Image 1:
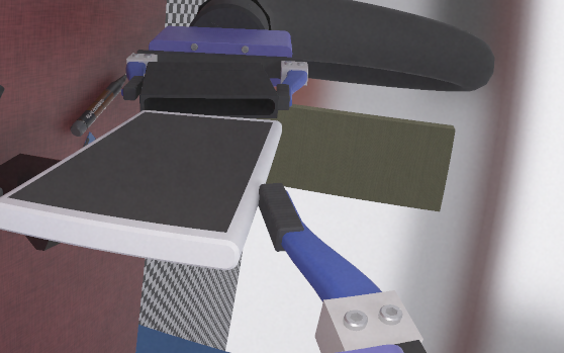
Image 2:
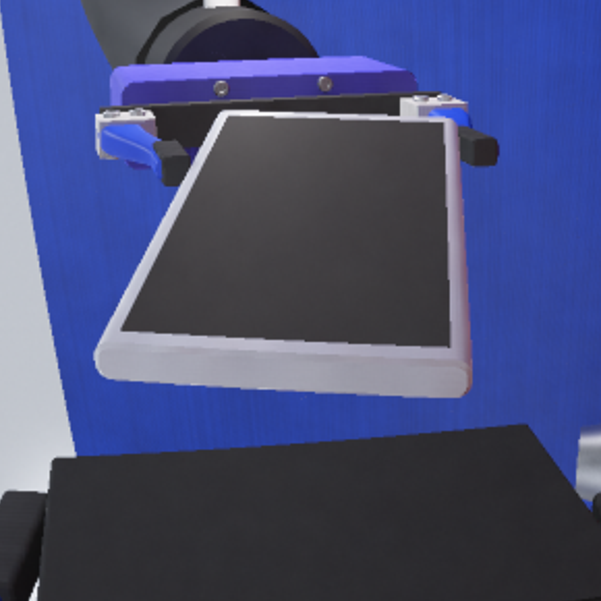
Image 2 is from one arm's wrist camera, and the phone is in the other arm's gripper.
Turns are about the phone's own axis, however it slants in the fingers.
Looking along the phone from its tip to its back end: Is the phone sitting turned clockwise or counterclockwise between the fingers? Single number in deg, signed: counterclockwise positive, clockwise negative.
2
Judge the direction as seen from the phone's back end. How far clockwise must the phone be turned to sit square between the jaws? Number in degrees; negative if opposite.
-2
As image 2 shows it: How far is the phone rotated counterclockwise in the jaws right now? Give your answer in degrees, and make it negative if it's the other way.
2
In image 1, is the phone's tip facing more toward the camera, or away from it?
away
